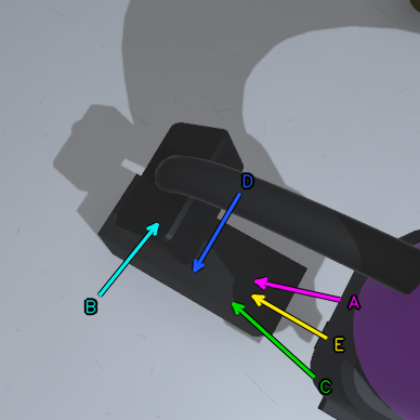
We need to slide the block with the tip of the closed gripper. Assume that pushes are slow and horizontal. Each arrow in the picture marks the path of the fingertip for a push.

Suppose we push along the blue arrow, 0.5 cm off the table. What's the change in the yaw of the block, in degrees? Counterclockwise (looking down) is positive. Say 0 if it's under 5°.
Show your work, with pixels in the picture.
The push goes from (239, 194) to (194, 270).
In the picture, it goes mostly down.
The center of mass is at (198, 260). Projected to the push's height, it's at (197, 266).
The push's line passes through the center of mass.
Pushing down, through the center of mass, slides it with almost no turn.
Answer: 0
